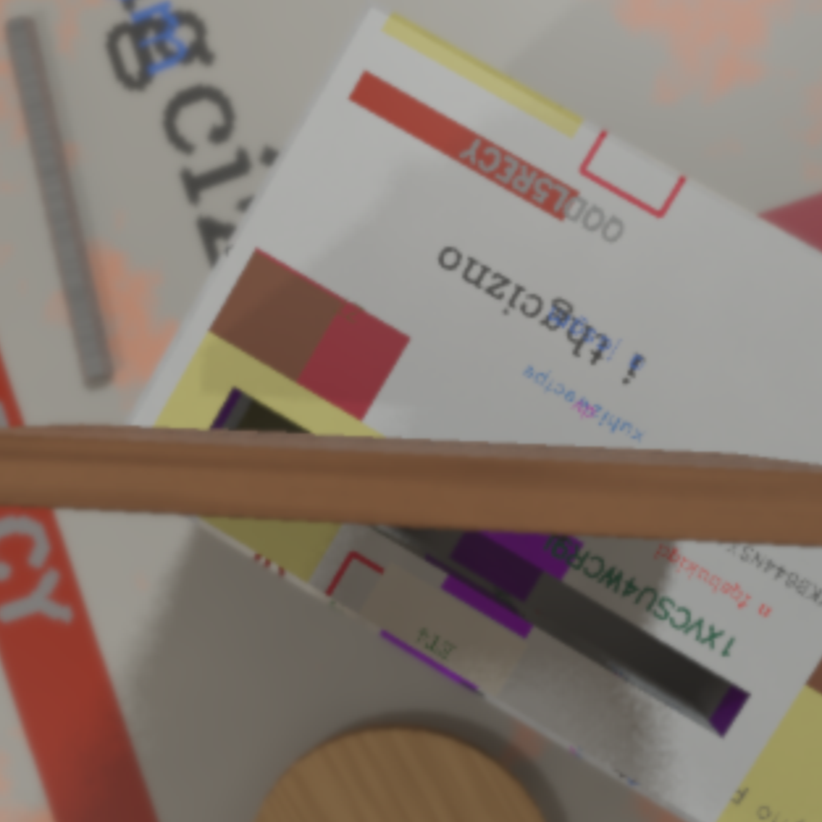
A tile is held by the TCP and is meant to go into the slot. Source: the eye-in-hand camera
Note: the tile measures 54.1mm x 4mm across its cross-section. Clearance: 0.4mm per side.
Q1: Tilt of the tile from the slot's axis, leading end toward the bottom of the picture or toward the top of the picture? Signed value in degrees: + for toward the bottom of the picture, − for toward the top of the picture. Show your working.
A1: Leading end at (399, 461)
30 mm back along its center line: (398, 478)
If it were straight, that would be at (382, 473)
The difference has a component of 5.5 px toward the bottom of the picture
At about 15.94 px/mm, that's 5.5 / 15.94 = 0.3 mm
Its rear end leans asin(0.3 / 30) = 1° that way, so its leading end points toward the top of the picture
Answer: -1
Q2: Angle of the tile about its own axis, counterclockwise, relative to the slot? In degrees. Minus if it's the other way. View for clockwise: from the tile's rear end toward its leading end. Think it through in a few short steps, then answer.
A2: Across its leading end, its midline runs from (81, 446) to (730, 477)
Matched to the slot, that would run from (123, 298) to (681, 628)
So it's rolled about 28° counterclockwise
Answer: +28
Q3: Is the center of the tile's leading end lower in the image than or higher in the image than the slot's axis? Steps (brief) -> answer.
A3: Leading end at (399, 461), slot at (474, 559)
Gap along the axis ≈ 12.7 mm
Pushed straight in, it lands at (404, 458)
Its miss has a component of 101.0 px toward the top of the picture
Scale that way ≈ 10.83 px/mm
Offset = 101.0 / 10.83 = 9.3 mm
Answer: higher
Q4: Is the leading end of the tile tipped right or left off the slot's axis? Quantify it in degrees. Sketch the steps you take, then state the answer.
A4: Leading end at (399, 461)
30 mm back along its center line: (398, 478)
If it were straight, that would be at (382, 473)
The difference has a component of 16.1 px right
At about 15.98 px/mm, that's 16.1 / 15.98 = 1.0 mm
Its rear end leans asin(1.0 / 30) = 2° that way, so its leading end points left
Answer: left, 2°
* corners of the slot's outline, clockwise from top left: (233, 385), (751, 694), (722, 739), (207, 430)
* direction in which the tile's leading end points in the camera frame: [0.09, -0.06, 0.99]
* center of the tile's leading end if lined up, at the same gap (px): (477, 573)
